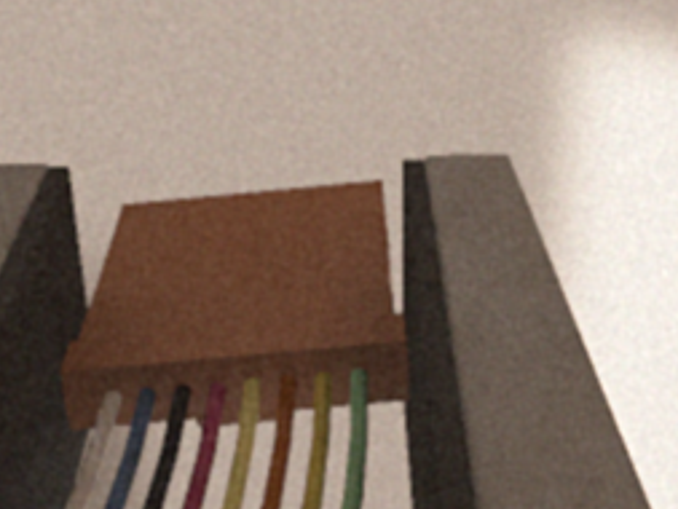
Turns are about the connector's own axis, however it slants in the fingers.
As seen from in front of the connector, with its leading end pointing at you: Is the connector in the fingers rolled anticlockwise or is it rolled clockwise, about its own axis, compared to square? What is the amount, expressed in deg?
clockwise, 5 deg
